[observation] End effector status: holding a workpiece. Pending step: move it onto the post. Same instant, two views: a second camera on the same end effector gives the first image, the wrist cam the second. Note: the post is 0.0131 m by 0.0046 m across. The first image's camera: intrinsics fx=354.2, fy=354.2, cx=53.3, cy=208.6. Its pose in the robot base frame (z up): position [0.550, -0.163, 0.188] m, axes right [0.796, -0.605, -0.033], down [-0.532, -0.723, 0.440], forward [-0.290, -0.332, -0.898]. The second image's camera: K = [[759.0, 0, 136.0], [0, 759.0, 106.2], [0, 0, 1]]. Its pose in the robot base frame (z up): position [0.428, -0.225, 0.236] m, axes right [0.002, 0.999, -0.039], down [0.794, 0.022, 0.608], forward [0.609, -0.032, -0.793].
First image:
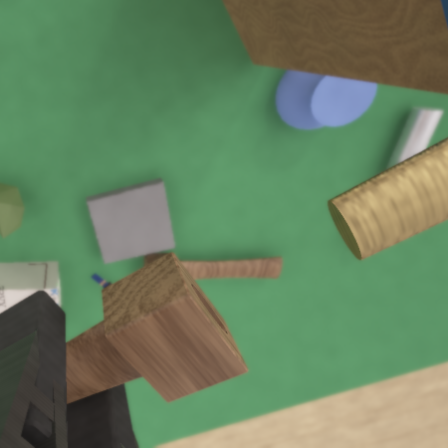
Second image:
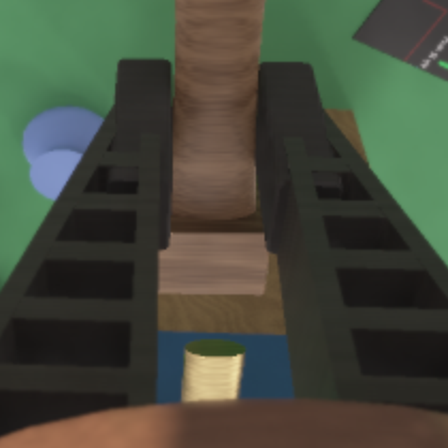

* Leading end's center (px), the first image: (209, 309)
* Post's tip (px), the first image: (344, 231)
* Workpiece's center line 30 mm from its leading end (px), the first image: (77, 370)
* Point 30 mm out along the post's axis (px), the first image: (174, 315)
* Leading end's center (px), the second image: (206, 269)
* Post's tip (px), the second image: (215, 348)
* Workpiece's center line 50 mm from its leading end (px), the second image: (217, 48)
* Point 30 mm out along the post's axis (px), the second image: (224, 253)
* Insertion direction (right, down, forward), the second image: [0.00, 0.79, 0.61]
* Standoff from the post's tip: 24.3 mm
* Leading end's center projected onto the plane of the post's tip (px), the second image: (200, 344)
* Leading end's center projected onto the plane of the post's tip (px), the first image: (347, 242)

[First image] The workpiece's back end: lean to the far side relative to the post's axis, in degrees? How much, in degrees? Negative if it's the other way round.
2.4

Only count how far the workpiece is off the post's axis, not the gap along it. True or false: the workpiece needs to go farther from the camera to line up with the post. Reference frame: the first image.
False

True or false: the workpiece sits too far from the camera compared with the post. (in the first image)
True

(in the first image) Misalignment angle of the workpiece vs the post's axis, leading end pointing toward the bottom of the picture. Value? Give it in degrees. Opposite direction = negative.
1.0

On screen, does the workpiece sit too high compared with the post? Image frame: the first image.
No

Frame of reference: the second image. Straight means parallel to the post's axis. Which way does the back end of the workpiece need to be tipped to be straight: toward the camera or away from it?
The back end needs to be tipped toward the camera.

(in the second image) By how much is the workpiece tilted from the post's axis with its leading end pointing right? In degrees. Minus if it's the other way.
1.2
